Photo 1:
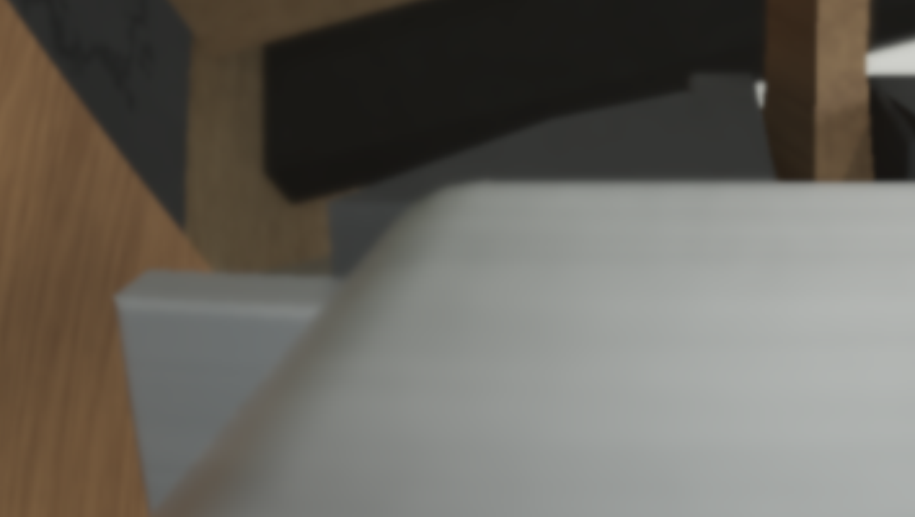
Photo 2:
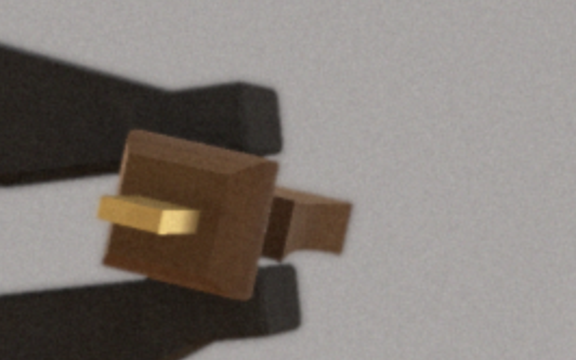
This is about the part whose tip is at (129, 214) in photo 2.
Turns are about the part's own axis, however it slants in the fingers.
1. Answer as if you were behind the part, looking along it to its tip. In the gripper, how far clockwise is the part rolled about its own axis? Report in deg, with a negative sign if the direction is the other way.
-19
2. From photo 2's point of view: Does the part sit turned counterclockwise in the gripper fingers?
No
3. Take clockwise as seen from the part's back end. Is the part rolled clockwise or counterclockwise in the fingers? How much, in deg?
Counterclockwise, 19 deg
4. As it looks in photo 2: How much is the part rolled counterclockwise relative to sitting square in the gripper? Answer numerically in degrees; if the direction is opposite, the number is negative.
-19
